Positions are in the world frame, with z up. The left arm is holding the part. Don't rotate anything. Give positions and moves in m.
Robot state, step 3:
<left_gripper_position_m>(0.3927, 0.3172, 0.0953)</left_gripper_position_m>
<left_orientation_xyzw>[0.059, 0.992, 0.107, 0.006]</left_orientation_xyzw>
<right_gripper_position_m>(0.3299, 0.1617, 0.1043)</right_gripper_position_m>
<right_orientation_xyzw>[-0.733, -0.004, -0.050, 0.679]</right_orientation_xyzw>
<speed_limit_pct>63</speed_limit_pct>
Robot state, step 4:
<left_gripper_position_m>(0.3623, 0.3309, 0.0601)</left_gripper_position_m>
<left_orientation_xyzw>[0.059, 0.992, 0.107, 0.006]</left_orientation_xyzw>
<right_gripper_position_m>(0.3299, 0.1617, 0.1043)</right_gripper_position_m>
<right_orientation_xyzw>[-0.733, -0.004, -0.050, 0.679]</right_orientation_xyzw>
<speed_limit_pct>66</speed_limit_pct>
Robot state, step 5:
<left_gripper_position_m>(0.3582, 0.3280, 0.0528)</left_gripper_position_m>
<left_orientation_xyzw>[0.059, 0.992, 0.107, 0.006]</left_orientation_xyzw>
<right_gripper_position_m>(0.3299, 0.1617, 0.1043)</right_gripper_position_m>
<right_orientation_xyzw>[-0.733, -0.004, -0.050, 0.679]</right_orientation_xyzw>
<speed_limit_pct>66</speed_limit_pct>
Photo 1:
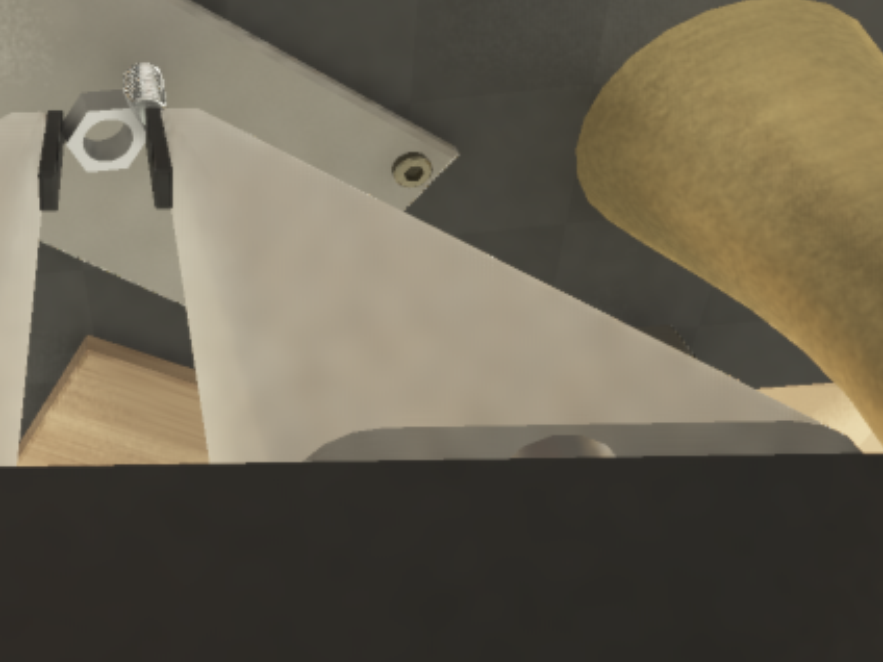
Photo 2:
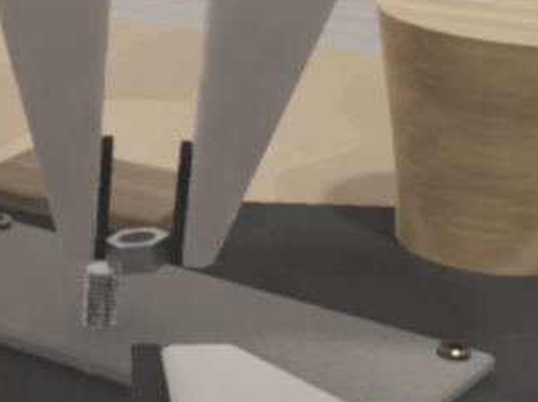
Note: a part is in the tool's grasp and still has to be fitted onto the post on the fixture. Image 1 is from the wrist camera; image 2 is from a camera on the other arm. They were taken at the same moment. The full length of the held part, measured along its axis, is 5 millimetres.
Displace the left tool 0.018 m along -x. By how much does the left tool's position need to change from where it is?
(-0.0180, 0.0000, 0.0000)
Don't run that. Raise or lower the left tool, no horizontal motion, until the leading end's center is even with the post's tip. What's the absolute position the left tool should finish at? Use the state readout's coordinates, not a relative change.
(0.3582, 0.3280, 0.0517)
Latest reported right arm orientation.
[-0.733, -0.004, -0.050, 0.679]
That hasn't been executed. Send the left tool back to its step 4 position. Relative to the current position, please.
(0.0041, 0.0029, 0.0073)
